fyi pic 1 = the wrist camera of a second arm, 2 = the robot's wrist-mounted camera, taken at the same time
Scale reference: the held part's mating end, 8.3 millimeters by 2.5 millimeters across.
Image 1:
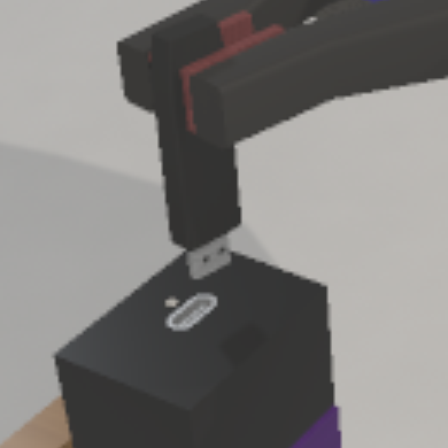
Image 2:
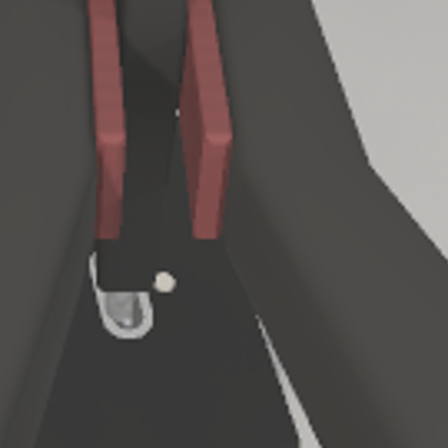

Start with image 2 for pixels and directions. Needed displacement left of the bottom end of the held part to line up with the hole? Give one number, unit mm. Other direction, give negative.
0
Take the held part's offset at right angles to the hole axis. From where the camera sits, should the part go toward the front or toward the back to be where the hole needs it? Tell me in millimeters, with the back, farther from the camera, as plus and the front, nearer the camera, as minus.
+4 mm
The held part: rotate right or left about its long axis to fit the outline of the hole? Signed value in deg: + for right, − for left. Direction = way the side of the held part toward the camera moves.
10
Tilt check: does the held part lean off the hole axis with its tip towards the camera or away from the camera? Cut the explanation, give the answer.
away
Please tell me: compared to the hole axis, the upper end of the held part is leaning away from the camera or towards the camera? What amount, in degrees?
towards, 2°
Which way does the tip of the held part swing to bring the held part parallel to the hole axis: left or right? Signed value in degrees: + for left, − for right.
-2
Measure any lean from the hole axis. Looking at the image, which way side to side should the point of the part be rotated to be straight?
Right
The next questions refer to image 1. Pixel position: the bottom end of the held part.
[210, 268]
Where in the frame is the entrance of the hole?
[192, 311]
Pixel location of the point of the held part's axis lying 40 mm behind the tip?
[188, 54]
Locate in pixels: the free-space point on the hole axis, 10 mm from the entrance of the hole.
[185, 264]
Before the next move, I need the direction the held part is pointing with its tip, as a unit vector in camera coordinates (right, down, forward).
[-0.05, 0.81, 0.59]
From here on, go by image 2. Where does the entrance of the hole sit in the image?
[120, 290]
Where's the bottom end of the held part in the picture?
[116, 282]
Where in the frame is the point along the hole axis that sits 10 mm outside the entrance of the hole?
[124, 224]
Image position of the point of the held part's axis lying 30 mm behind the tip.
[139, 63]
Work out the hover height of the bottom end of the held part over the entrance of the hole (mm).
7 mm
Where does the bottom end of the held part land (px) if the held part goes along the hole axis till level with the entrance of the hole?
[113, 329]
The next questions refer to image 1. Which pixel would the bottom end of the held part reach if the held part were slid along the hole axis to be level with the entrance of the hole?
[214, 302]
